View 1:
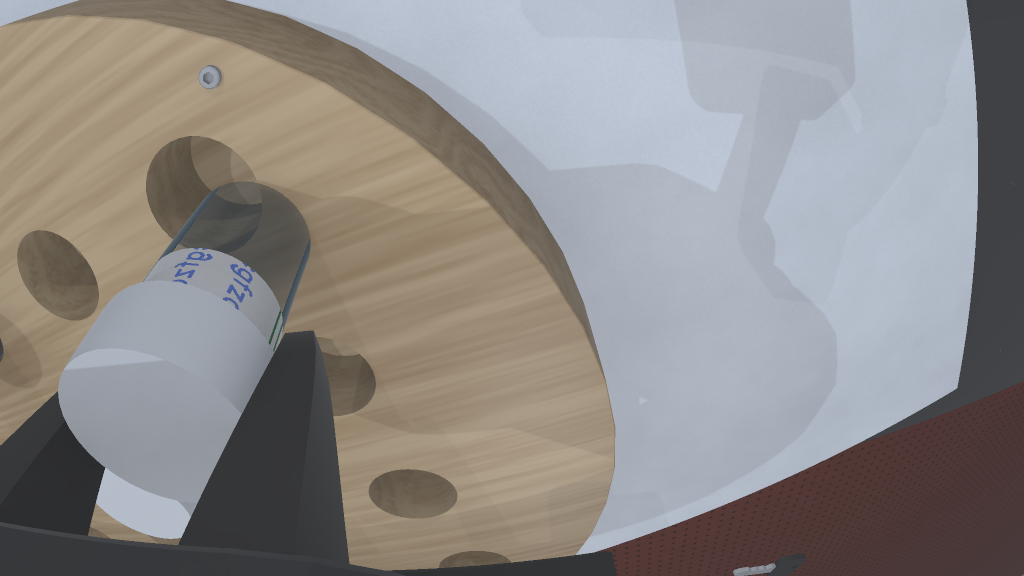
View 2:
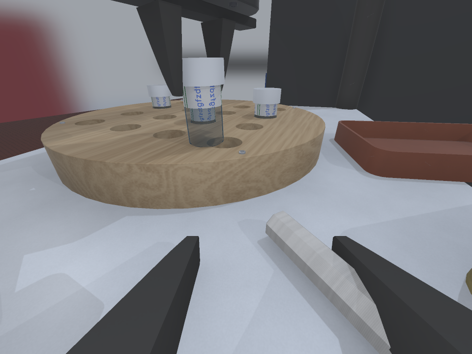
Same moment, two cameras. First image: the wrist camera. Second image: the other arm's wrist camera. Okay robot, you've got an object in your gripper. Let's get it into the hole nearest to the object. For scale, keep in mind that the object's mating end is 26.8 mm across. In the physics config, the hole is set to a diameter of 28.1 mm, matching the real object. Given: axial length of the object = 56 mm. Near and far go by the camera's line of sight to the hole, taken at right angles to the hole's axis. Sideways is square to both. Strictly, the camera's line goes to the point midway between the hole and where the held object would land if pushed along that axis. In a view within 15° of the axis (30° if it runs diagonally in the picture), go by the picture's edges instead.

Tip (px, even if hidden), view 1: (252, 236)
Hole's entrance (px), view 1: (201, 198)
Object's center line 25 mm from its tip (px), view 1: (215, 305)
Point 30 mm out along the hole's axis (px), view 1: (138, 277)
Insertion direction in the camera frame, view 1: [-0.07, -0.57, 0.82]
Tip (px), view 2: (206, 141)
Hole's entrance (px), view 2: (224, 142)
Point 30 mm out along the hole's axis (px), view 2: (223, 101)
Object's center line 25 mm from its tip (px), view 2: (203, 108)
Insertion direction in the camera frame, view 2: [0.00, 0.88, 0.48]
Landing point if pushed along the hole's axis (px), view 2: (206, 142)
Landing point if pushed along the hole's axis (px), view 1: (252, 235)

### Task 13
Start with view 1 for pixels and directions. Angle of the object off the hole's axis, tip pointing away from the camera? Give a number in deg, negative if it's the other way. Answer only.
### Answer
2

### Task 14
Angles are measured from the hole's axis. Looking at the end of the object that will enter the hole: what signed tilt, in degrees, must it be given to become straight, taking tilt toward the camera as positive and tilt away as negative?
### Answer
2°

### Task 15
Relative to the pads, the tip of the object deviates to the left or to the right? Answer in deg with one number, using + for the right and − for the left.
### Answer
-2
